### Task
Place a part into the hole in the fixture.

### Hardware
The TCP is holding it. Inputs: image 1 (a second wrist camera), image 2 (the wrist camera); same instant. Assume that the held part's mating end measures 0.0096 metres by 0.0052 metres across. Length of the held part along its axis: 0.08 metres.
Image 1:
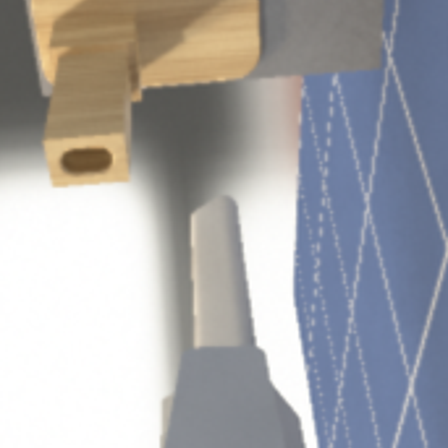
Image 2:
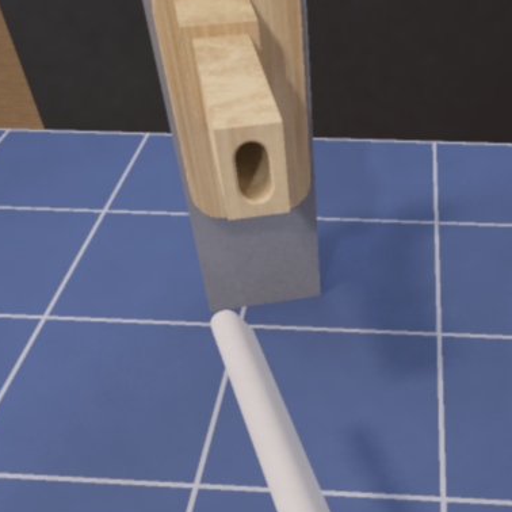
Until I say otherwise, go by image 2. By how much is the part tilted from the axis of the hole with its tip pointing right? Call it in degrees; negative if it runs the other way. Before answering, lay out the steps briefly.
Tip at (232, 329)
30 mm back along its center line: (278, 446)
If it were straight, that would be at (256, 454)
The difference has a component of 23.0 px right
At about 6.55 px/mm, that's 23.0 / 6.55 = 3.5 mm
Its back end leans asin(3.5 / 30) = 7° that way, so its tip points left
=> -7
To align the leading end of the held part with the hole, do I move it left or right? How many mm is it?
right, 9.6 mm
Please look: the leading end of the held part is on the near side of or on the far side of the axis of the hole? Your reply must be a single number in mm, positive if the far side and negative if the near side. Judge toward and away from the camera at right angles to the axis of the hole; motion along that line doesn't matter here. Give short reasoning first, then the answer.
Image 2: tip at (232, 329), hole at (254, 173)
Image 1: tip at (214, 213), hole at (87, 161)
Let g be the gap along the axis, d the offset away from image 2's camera, and s the offset to the right in image 2
s ≈ -9.6 mm
In image 2 it looks 23.7 mm out along the axis: 0.46 g + 0.88 d + 0.08 s = 23.7
In image 1 it looks 7.5 mm out along the axis: 0.51 g - 0.24 d - 0.82 s = 7.5
Solving: g = 9.9 mm, d = 22.6 mm
=> 22.6
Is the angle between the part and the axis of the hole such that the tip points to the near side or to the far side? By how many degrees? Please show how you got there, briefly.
If it were straight, the part would be seen about 39° from end-on
It's seen about 39° from end-on
Its back end leans 39 - 39 = 0°
=> 0°
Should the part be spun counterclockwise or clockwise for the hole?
Clockwise
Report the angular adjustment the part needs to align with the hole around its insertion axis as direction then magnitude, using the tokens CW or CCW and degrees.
CW 30
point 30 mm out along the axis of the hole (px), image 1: (78, 254)
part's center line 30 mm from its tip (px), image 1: (222, 300)
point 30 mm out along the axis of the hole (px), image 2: (285, 281)
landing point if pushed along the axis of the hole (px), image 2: (226, 297)
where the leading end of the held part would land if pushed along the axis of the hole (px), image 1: (211, 186)
